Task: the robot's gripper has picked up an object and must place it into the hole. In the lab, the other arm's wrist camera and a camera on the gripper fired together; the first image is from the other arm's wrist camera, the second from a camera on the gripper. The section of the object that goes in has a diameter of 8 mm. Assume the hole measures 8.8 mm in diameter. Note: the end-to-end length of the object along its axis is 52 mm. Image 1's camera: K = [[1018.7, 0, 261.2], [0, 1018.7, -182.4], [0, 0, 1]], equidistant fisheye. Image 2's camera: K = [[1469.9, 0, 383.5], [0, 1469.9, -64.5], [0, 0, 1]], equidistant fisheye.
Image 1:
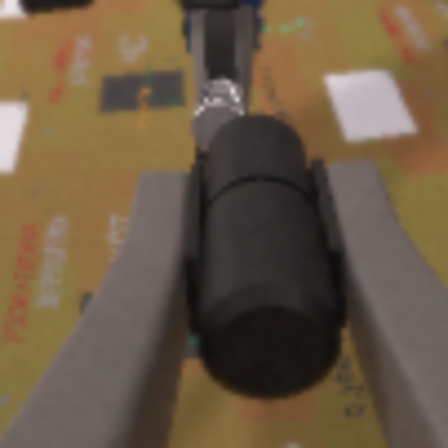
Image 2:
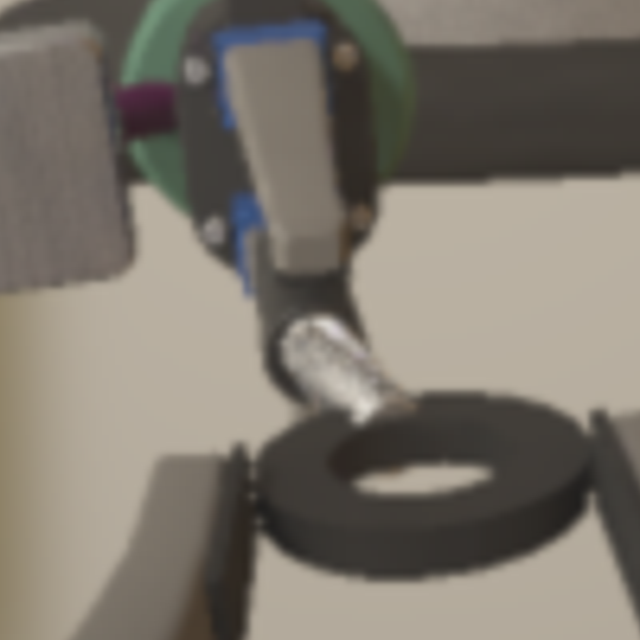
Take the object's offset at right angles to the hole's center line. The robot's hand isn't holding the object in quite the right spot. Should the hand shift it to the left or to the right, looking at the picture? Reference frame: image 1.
It should shift it to the right.
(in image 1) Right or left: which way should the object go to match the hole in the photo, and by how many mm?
Right, 4.9 mm
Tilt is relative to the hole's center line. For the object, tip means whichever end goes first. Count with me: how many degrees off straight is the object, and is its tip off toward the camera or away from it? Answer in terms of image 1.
10 degrees, toward the camera.
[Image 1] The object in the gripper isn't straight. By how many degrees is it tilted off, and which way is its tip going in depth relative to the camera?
10°, tip toward the camera
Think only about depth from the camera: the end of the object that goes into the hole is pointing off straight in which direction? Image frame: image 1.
Toward the camera
